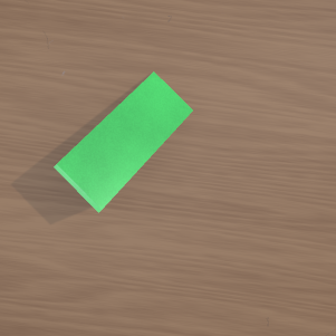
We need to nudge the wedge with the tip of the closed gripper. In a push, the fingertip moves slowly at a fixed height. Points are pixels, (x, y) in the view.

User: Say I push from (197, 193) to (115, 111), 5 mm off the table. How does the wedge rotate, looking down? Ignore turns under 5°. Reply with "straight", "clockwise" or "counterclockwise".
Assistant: counterclockwise
